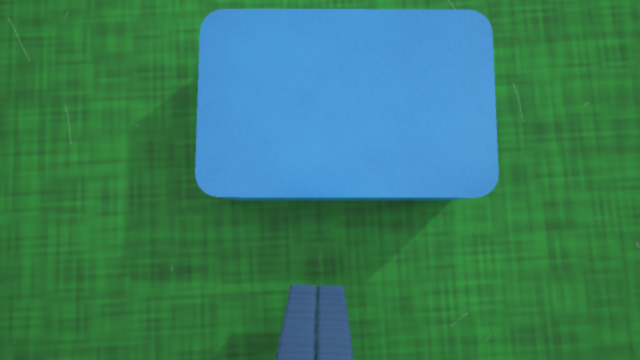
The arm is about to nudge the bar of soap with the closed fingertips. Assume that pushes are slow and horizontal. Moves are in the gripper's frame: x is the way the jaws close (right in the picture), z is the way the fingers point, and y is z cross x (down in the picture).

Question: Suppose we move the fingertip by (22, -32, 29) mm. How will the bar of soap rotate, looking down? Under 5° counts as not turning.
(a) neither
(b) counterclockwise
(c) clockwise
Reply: b
